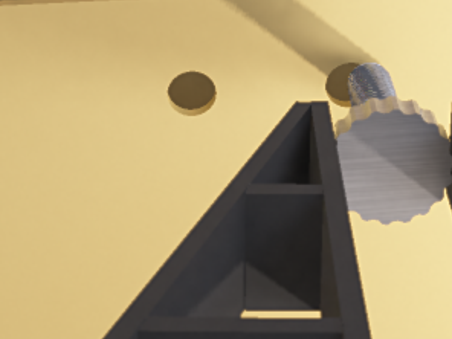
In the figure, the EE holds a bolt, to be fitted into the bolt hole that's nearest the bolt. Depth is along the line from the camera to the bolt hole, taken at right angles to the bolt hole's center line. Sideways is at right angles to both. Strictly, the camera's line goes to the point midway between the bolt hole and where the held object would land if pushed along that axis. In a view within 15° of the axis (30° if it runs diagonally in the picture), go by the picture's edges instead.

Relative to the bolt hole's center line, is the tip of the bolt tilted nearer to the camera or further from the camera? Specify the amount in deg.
Further, 5°
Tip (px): [369, 82]
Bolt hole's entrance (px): [349, 85]
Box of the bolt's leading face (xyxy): [347, 61, 390, 102]
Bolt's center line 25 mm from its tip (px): [389, 160]
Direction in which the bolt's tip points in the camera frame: [0.02, -0.35, 0.94]
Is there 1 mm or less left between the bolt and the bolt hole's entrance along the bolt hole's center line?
Yes
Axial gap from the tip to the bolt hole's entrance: 0 mm
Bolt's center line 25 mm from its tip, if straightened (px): [406, 171]
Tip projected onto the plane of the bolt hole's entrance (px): [368, 81]
